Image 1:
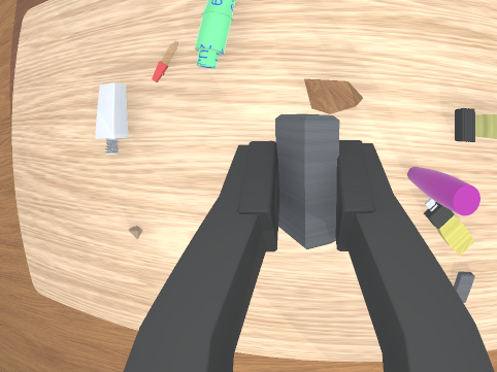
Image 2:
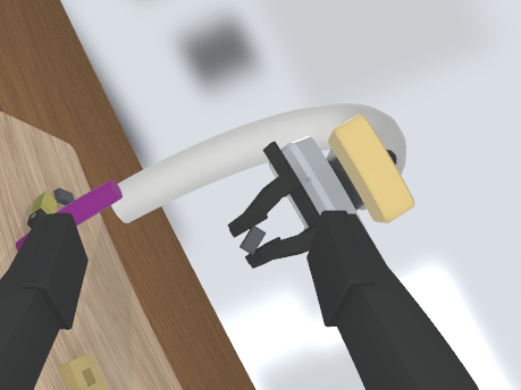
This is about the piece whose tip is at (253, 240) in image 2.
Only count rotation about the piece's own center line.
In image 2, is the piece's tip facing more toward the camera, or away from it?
Toward

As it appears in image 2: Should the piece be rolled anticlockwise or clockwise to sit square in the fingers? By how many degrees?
Clockwise, 29°
